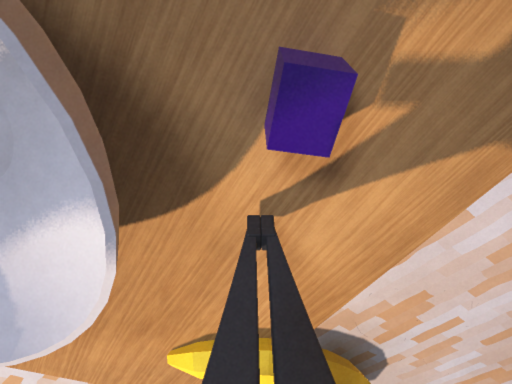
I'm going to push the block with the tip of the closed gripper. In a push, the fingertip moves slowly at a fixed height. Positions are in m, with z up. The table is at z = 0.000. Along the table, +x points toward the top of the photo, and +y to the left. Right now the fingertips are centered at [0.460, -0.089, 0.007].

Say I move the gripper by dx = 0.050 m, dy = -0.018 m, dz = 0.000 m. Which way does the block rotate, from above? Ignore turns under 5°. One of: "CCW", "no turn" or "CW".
CCW

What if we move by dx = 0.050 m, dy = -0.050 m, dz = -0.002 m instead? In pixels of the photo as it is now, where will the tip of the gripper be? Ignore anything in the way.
[380, 129]
